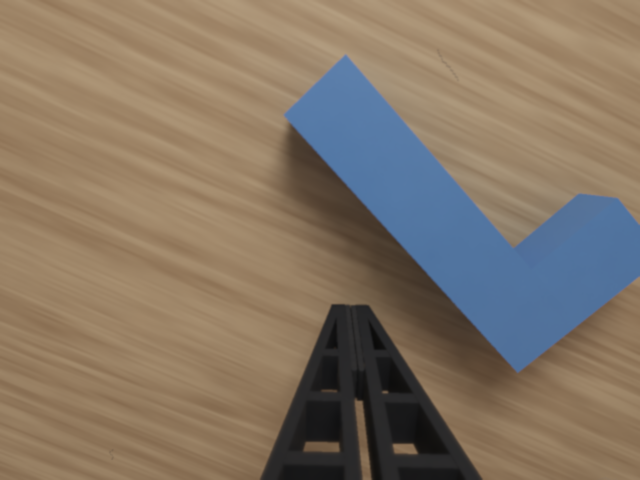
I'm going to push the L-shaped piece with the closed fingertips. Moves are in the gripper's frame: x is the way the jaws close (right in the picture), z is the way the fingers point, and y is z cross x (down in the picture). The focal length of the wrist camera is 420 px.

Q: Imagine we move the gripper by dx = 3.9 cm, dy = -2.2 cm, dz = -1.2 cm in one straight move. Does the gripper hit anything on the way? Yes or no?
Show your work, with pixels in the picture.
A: Path of the gripper's tip: (349, 317) to (494, 274)
Height above the table: 0.4 cm to 2.0 cm
After 2.3 cm, a finger hits the L-shaped piece at (446, 292).
Answer: Yes
